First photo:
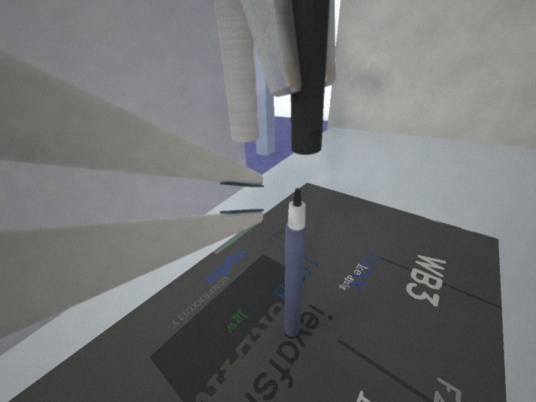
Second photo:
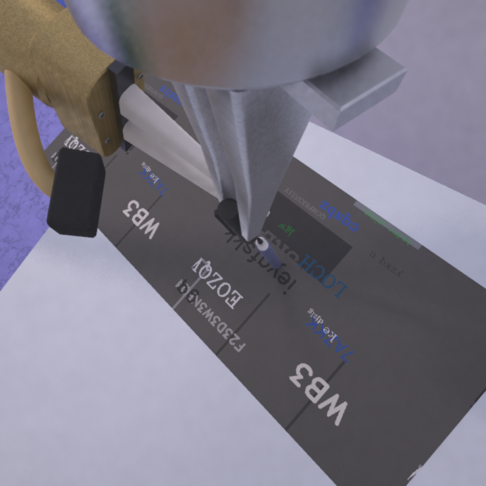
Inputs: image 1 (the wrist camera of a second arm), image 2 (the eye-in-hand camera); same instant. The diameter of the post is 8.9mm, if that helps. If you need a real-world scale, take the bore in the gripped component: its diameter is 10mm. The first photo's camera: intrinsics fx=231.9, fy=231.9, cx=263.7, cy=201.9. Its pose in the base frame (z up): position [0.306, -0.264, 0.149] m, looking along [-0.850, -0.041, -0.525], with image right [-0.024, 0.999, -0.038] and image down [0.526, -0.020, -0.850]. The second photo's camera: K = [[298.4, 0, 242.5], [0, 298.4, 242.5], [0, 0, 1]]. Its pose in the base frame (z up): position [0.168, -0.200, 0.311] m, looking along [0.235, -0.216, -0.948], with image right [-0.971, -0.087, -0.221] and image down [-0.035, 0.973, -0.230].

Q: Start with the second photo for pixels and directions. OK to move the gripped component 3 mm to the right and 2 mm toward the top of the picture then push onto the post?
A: No. Swing the gripped component's upper end 2.4° to the right and 2.9° toward the bottom of the picture, pivoting on its lower end. Then make that move, and guide it straight on.
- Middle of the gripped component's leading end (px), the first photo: (306, 149)
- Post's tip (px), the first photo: (297, 189)
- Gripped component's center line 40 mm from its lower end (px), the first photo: (308, 30)
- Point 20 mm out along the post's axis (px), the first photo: (299, 148)
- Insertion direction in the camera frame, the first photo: [0.04, 0.85, 0.53]
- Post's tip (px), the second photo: (258, 239)
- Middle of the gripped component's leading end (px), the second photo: (249, 235)
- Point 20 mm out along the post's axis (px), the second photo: (253, 232)
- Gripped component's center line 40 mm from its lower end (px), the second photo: (232, 214)
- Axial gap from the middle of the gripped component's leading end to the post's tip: 20 mm
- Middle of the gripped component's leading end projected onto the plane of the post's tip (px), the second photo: (254, 242)
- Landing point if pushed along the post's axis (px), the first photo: (303, 192)
